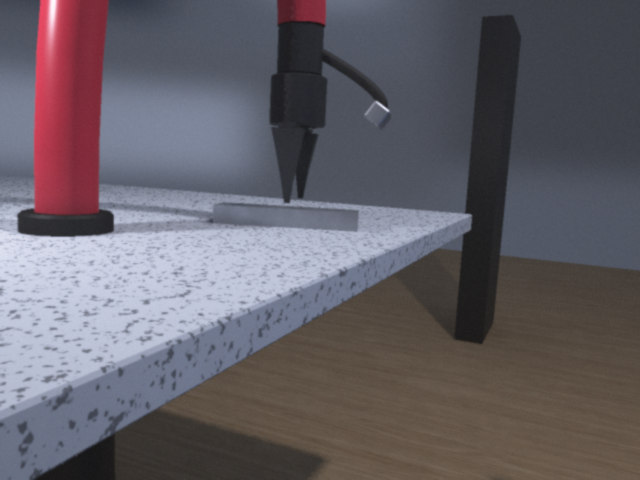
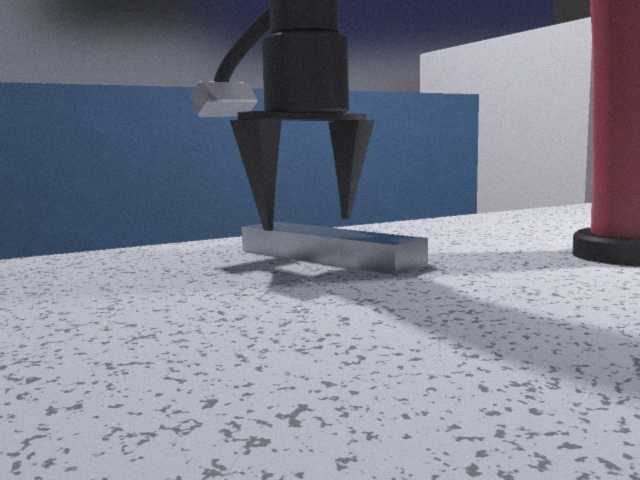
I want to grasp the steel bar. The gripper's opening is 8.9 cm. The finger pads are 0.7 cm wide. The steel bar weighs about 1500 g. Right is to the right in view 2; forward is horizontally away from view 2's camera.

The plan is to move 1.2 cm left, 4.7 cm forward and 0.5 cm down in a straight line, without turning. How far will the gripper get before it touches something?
All the way
